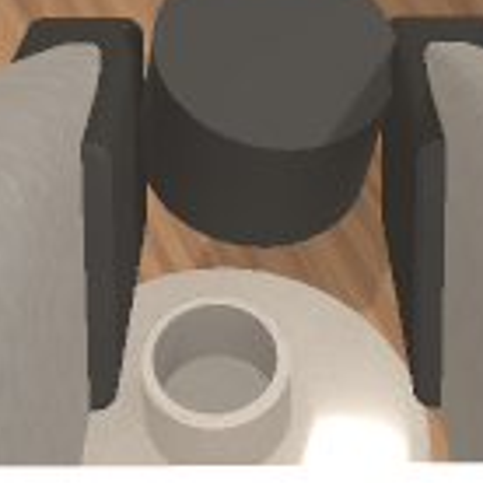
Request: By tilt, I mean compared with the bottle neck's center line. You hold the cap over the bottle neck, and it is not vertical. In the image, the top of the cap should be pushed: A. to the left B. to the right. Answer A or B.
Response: A
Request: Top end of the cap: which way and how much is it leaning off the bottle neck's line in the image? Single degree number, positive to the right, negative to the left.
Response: 7.8°
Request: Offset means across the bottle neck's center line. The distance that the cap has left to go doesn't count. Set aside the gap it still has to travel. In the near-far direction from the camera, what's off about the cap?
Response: It's too far from the camera.
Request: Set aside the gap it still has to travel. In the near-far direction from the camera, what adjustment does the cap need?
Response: Move it nearer the camera.
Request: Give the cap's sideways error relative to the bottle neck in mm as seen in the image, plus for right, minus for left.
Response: +4 mm
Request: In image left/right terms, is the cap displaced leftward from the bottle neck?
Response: No
